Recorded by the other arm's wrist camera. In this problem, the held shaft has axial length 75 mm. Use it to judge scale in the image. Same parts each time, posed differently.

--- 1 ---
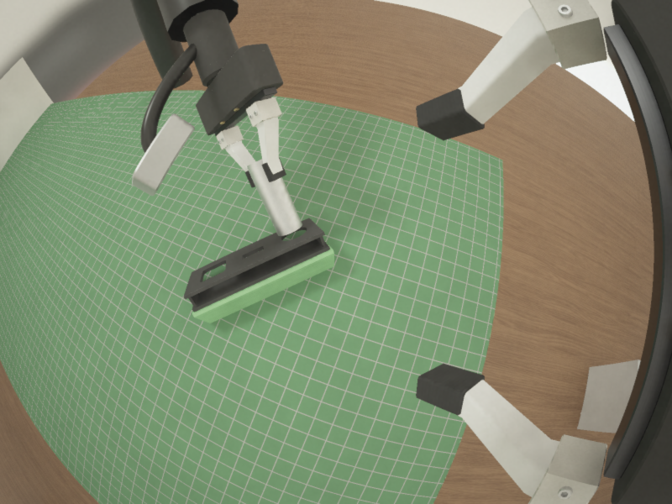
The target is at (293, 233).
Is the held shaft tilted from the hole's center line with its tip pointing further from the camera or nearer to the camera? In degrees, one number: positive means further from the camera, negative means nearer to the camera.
-3
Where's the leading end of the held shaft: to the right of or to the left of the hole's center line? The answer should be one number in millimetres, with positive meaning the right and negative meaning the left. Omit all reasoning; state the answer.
-2.0
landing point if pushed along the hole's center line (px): (292, 234)
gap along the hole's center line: 6.2 mm

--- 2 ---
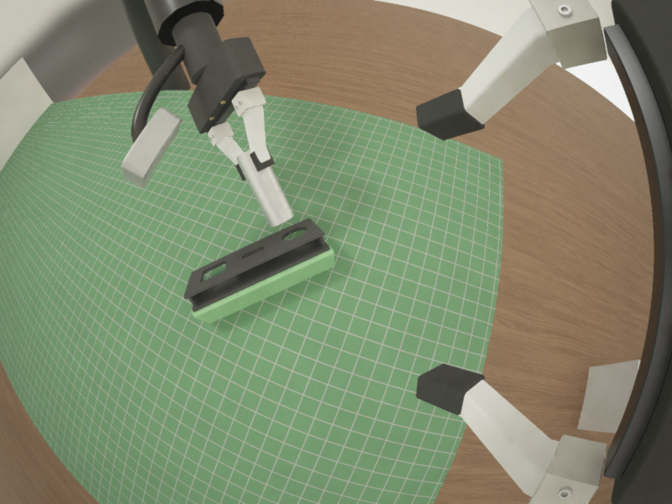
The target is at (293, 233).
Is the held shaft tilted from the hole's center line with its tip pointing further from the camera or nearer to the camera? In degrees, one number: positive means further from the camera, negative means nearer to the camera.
-7
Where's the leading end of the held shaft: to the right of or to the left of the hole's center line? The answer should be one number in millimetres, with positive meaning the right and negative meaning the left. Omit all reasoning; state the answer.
-5.8
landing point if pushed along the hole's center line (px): (288, 236)
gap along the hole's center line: 18.3 mm

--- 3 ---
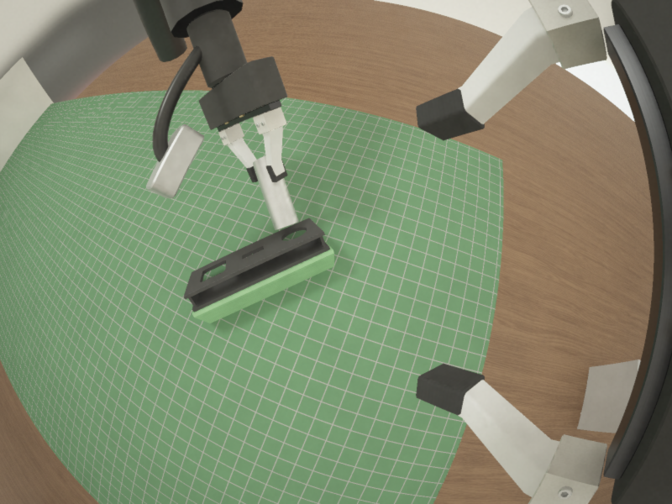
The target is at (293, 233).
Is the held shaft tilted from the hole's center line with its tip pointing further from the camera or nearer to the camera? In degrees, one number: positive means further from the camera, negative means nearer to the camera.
-17
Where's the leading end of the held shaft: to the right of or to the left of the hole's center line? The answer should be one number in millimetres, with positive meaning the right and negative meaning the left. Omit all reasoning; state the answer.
-3.5
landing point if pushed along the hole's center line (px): (289, 231)
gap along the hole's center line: 6.8 mm

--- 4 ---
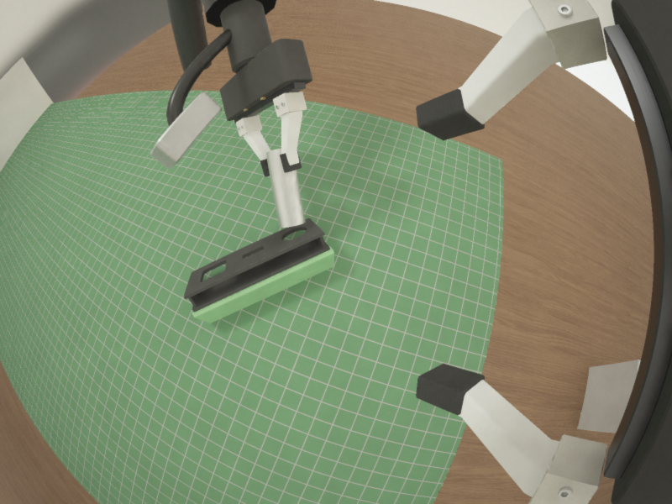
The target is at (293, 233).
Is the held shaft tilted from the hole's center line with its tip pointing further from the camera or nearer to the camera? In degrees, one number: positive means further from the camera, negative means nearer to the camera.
-10
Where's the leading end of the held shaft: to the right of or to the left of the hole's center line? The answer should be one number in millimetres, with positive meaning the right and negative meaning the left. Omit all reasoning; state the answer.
2.0
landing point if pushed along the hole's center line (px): (295, 233)
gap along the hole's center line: 9.9 mm

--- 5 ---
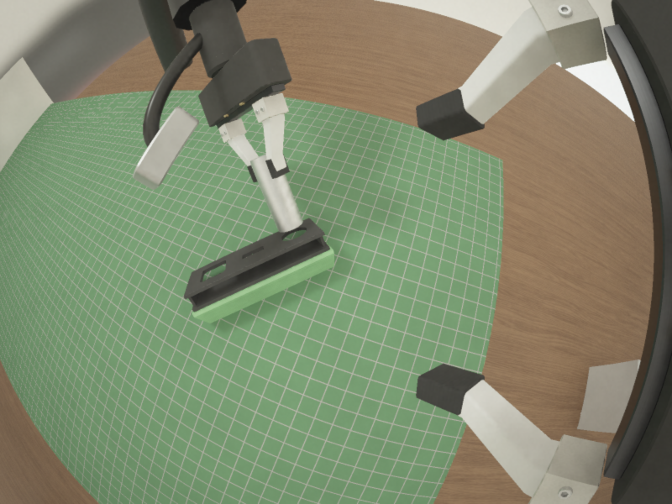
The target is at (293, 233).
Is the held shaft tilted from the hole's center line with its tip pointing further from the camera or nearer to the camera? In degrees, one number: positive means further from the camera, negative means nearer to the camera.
0
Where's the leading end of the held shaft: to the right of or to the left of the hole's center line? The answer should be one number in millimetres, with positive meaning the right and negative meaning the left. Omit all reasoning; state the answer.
0.0
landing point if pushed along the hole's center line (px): (293, 233)
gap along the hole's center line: 9.2 mm

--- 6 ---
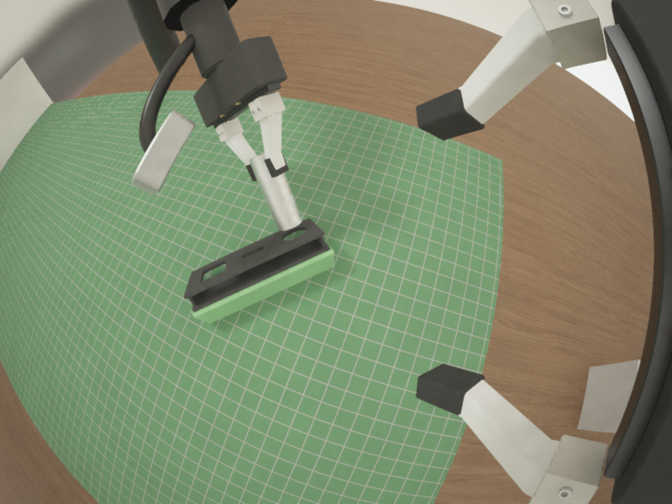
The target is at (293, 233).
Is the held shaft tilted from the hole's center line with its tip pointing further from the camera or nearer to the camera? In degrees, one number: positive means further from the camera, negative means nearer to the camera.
0
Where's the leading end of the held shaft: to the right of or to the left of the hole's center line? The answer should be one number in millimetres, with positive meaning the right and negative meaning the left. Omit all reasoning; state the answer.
-0.1
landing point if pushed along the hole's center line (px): (293, 233)
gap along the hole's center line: 10.8 mm

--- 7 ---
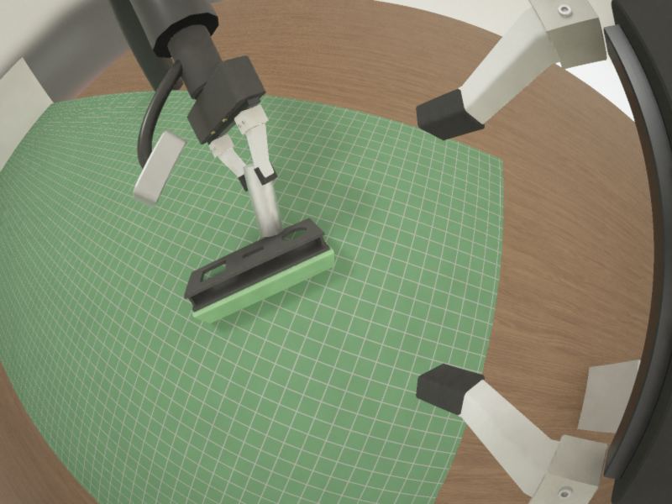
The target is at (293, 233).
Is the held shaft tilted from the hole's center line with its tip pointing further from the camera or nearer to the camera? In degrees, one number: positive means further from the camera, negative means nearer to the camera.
4
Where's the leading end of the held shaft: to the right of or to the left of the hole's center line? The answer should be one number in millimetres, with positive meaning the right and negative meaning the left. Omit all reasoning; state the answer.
-20.4
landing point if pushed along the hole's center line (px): (273, 235)
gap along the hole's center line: 4.6 mm

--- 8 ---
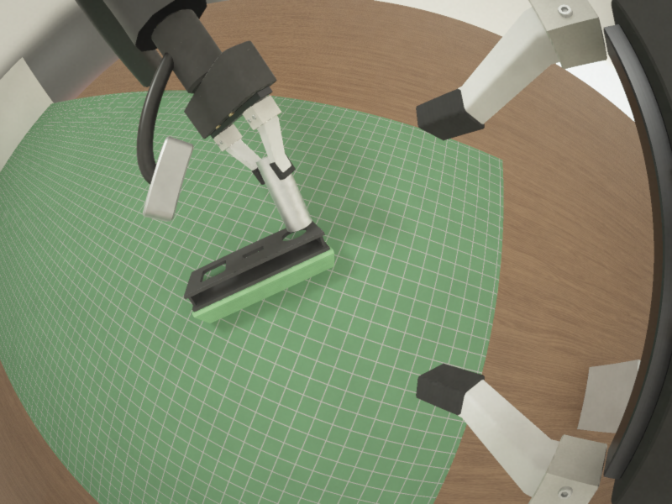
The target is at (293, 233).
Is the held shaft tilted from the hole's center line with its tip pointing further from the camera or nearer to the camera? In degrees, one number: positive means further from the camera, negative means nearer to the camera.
0
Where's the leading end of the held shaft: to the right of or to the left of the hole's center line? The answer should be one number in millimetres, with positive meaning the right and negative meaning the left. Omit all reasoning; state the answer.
8.7
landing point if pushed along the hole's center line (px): (302, 231)
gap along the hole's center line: 6.9 mm
